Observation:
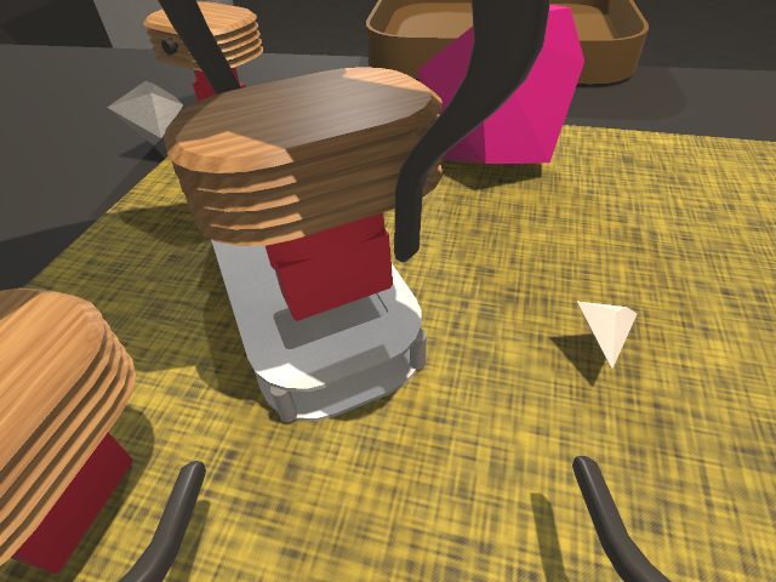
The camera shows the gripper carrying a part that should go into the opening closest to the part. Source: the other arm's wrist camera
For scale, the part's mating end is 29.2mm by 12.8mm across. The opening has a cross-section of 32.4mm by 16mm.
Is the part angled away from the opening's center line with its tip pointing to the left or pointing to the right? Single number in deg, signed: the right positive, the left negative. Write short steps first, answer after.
Tip at (337, 291)
50 mm back along its center line: (305, 117)
If it were straight, that would be at (311, 124)
The difference has a component of 4.6 px to the left
At about 4.73 px/mm, that's 4.6 / 4.73 = 1.0 mm
Its tail end leans asin(1.0 / 50) = 1° that way, so its tip points to the right
So: +1

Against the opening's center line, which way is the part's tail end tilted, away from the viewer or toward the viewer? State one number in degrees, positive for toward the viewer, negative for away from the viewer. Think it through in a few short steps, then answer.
Tip at (337, 291)
50 mm back along its center line: (305, 117)
If it were straight, that would be at (311, 124)
The difference has a component of 9.1 px away from the viewer
At about 2.14 px/mm, that's 9.1 / 2.14 = 4.3 mm
Its tail end leans asin(4.3 / 50) = 5° that way, so its tip points toward the viewer
So: -5

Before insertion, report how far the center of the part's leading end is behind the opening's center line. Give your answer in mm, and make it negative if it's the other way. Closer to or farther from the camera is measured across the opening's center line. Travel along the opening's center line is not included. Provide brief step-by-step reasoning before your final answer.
Tip at (337, 291), opening at (330, 313)
Gap along the axis ≈ 11.4 mm
Pushed straight in, it lands at (341, 318)
Its miss has a component of 6.5 px toward the viewer
Scale that way ≈ 2.45 px/mm
Offset = 6.5 / 2.45 = 2.7 mm
So: -2.7

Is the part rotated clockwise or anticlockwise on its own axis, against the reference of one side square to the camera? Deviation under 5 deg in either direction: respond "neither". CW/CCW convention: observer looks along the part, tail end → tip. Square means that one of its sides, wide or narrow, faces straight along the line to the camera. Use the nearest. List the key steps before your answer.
Across its tip, its midline runs from (290, 307) to (382, 276)
Square to the camera, that would run from (288, 300) to (385, 282)
So it's rolled about 13° anticlockwise
So: Anticlockwise

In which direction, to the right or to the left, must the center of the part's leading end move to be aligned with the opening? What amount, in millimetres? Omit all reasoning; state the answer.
Left, 3.1 mm

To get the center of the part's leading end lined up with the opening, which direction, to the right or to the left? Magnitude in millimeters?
Left, 3.1 mm

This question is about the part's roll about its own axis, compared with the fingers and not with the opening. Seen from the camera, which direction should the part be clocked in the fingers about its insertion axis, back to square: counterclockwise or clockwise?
counterclockwise

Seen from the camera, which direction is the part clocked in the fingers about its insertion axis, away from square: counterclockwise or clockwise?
clockwise

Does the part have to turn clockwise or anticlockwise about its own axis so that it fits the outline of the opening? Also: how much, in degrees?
Clockwise, 1 deg
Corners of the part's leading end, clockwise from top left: (284, 295), (374, 265), (390, 288), (296, 321)
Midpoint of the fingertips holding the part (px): (323, 217)
